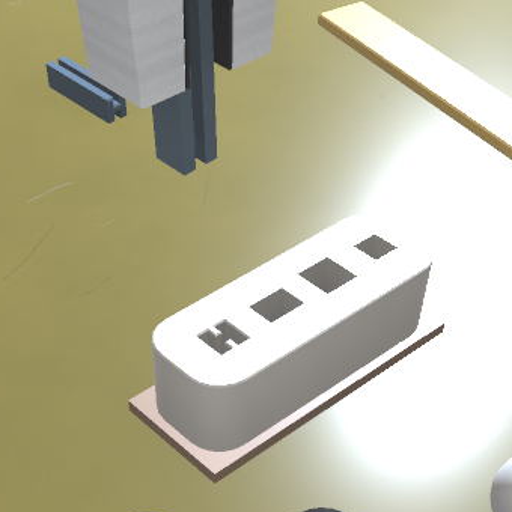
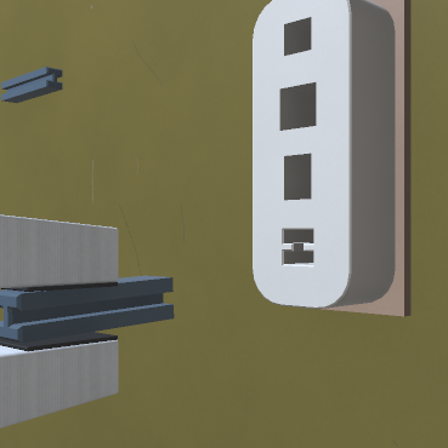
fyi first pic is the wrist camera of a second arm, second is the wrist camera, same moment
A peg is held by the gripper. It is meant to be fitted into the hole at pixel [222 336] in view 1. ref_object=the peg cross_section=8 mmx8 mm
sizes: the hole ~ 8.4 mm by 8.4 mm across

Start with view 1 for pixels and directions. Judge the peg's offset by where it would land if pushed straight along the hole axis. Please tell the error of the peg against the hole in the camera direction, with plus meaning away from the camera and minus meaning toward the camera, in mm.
-6.0 mm

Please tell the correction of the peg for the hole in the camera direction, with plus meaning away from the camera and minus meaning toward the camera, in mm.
+6.0 mm

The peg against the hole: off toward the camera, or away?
toward the camera

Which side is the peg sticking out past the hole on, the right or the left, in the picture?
left

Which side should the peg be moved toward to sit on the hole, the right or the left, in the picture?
right
